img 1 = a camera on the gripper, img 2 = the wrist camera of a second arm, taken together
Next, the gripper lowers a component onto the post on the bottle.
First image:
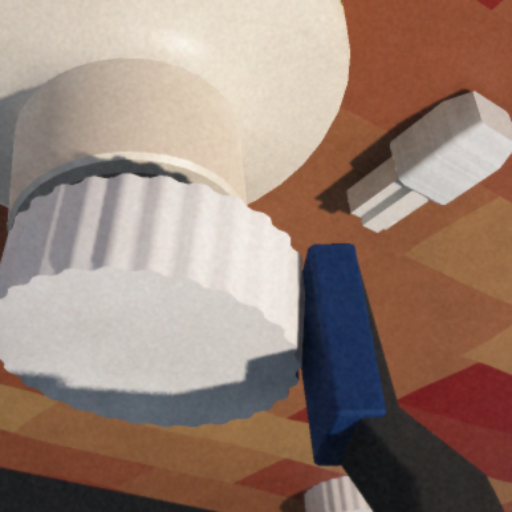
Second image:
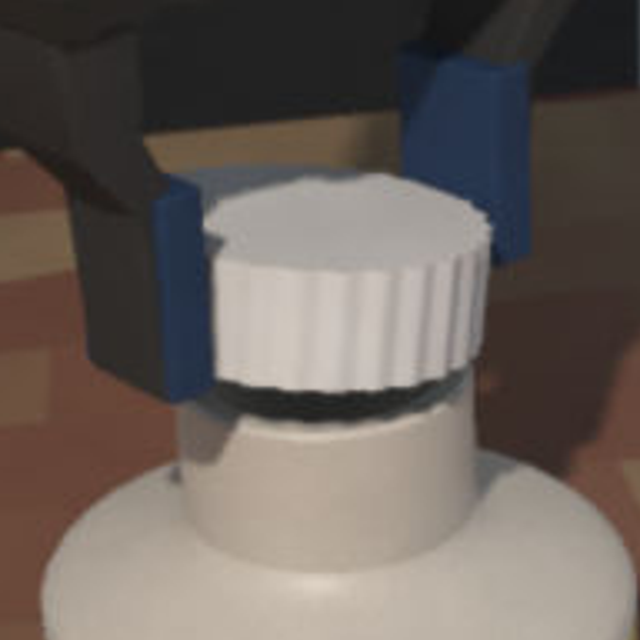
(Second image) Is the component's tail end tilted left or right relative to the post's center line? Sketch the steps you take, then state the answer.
Leading end at [296, 326]
10 mm back along its center line: [302, 252]
If it were straight, that would be at [292, 255]
The difference has a component of 9.8 px right
At about 8.02 px/mm, that's 9.8 / 8.02 = 1.2 mm
Its tail end leans asin(1.2 / 10) = 7° that way, so its leading end points left
Final answer: Right
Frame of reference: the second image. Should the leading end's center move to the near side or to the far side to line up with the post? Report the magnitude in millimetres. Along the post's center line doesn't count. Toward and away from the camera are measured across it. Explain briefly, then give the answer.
The second image: leading end at [296, 326], post at [321, 365]
The first image: leading end at [154, 273], post at [128, 238]
Let g be the gap along the axis, d the offset away from the second image's camera, and s the offset to the right in the second image
s ≈ -2.8 mm
In the second image it looks 5.1 mm out along the axis: 0.89 g + 0.45 d = 5.1
In the first image it looks 3.9 mm across the axis (right is positive): -0.62 d - 0.78 s = 3.9
Solving: g = 7.1 mm, d = -2.8 mm
Final answer: Far side, 2.8 mm
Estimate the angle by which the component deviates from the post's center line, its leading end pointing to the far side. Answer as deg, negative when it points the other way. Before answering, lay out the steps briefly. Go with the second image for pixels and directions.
If it were straight, the component would be seen about 64° from end-on
It's seen about 71° from end-on
Its tail end leans 71 - 64 = 7° to the far side, so its leading end points to the near side
Final answer: -7
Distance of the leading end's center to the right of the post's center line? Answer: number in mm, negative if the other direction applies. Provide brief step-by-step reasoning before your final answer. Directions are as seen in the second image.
Leading end at [296, 326], post at [321, 365]
Gap along the axis ≈ 7.1 mm
Pushed straight on, it lands at [299, 376]
Its miss has a component of 22.3 px left
Scale that way ≈ 7.85 px/mm
Offset = 22.3 / 7.85 = 2.8 mm
Final answer: -2.8
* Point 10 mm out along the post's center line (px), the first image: [129, 291]
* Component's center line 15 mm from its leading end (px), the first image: [140, 358]
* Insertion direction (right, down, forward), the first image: [-0.02, -0.85, 0.52]
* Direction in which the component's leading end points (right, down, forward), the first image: [0.14, -0.85, 0.51]
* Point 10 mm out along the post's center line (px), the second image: [317, 296]
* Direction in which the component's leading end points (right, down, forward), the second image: [-0.02, 0.95, 0.32]
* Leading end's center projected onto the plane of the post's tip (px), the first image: [153, 237]
